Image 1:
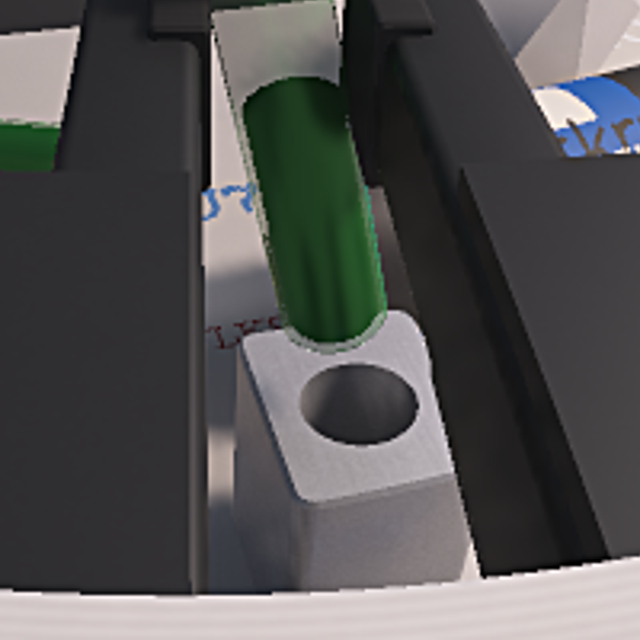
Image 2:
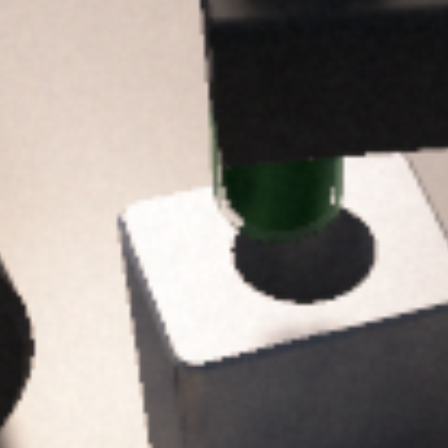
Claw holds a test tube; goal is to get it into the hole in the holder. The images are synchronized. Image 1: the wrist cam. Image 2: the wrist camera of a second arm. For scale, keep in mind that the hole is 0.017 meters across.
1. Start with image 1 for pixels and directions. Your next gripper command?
Tilt the test tube's tail end 11.5° right and 3.3° to the far side, pivoting on its bottom. Move the test tube 4.4 mm right and 2.1 mm to the near side. Then push it straight in.
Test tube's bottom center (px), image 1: (335, 320)
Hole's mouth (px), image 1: (359, 403)
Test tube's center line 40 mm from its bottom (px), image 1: (285, 73)
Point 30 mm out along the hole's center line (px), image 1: (377, 237)
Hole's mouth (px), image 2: (304, 250)
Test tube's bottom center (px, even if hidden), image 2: (278, 193)
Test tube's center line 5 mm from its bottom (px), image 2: (278, 168)
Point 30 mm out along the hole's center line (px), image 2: (294, 57)
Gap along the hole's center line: 13.7 mm
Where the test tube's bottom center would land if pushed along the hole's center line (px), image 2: (283, 277)
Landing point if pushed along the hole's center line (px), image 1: (329, 390)
